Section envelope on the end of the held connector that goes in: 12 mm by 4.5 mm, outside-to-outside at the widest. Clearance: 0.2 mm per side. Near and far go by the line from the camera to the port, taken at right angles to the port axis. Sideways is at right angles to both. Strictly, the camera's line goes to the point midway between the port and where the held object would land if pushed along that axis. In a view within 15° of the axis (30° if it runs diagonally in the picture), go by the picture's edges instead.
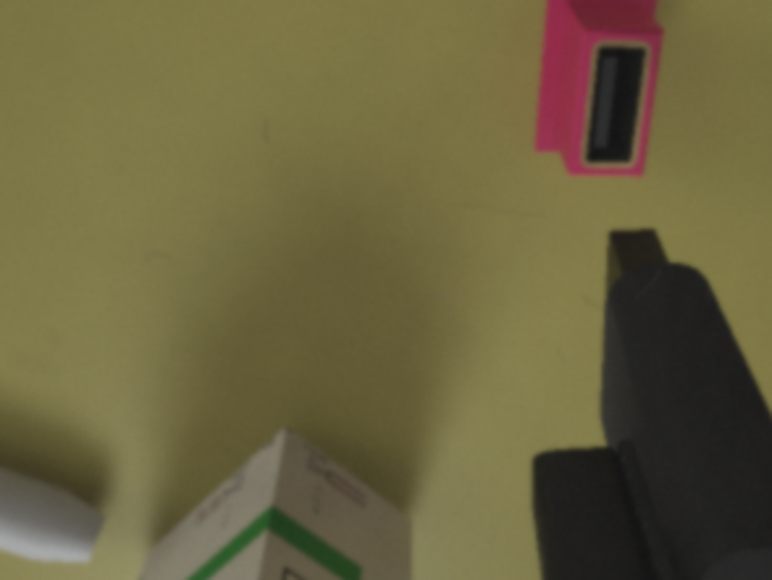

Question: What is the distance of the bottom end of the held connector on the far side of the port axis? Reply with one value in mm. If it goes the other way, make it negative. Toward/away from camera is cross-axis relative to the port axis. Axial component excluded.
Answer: 10.7

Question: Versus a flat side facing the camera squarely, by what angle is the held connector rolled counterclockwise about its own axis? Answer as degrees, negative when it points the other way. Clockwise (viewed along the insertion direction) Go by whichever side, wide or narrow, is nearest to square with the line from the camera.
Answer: -19

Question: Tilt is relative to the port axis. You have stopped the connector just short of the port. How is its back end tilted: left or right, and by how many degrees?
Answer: Left, 2°

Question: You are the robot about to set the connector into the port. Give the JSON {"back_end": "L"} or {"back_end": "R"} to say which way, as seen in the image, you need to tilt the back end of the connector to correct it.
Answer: {"back_end": "R"}

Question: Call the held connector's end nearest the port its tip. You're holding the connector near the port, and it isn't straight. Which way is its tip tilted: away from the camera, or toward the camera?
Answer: toward

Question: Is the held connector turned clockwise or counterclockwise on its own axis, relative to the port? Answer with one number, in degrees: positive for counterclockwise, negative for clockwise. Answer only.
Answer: 5

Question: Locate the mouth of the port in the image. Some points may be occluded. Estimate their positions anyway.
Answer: (615, 106)

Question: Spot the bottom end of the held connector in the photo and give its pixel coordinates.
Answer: (628, 283)

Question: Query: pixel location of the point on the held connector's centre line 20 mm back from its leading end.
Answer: (672, 411)

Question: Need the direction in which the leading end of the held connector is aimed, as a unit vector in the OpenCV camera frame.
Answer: [-0.01, -0.54, 0.84]

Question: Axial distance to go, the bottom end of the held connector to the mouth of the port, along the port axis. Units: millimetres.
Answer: 16.2 mm

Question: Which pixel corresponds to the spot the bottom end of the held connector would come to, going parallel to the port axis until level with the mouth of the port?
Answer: (600, 216)
